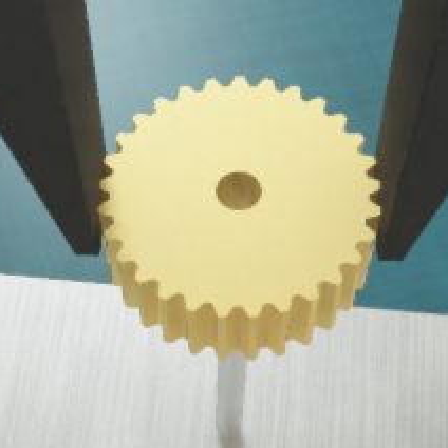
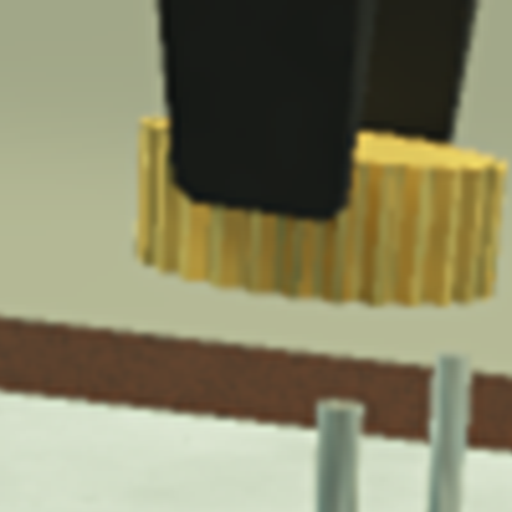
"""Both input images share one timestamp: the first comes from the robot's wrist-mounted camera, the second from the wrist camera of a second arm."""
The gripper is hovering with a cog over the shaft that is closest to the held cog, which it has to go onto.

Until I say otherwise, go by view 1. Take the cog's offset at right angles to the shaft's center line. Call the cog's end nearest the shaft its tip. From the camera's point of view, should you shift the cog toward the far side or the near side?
The near side
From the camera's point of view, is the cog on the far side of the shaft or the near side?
The far side
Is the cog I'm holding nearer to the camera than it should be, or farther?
It's farther than it should be.
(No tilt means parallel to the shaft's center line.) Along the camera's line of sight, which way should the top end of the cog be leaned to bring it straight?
Away from the camera
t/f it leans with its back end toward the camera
true
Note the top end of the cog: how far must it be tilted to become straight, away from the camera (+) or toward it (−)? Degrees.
2.2°
